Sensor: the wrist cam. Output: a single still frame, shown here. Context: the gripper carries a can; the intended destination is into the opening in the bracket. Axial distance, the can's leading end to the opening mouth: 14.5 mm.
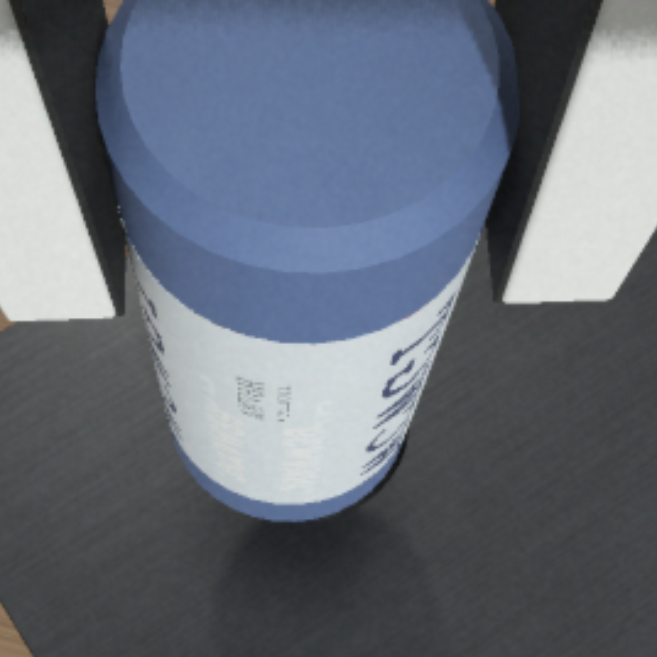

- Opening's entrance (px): (301, 420)
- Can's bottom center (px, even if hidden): (287, 414)
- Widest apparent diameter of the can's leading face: 202 px
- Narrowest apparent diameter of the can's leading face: 186 px
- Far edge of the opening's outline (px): (298, 324)
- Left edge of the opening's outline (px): (193, 423)
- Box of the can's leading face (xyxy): [186, 323, 387, 510]
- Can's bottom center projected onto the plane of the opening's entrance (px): (289, 459)
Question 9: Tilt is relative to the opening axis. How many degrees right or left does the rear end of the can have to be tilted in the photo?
3° left.
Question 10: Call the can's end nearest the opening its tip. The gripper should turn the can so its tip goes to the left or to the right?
So the tip goes to the right.
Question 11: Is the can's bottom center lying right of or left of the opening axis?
Left
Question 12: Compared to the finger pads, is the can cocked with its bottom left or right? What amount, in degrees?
Left, 3 degrees
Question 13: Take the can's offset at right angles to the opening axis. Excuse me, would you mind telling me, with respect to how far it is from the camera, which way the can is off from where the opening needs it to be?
Too near the camera
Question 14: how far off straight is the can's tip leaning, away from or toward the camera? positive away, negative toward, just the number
+2°
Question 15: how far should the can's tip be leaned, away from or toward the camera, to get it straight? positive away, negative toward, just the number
-2°
